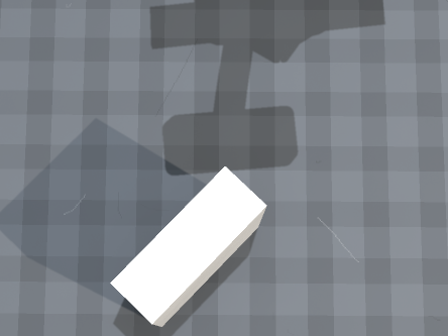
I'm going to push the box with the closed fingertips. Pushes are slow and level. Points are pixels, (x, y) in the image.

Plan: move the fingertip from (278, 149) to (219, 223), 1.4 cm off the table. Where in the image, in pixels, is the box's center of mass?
(191, 252)

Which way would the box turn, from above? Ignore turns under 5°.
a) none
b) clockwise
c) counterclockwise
a
